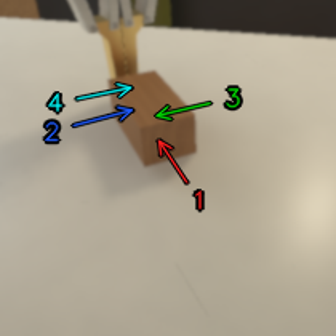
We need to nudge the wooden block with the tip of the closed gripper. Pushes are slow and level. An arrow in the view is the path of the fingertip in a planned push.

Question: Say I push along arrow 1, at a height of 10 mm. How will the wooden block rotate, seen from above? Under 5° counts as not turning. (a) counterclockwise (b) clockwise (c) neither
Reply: c

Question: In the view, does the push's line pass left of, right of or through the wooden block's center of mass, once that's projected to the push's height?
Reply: Through it

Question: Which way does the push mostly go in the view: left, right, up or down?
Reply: up

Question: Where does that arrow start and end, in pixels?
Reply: From (186, 182) to (159, 141)
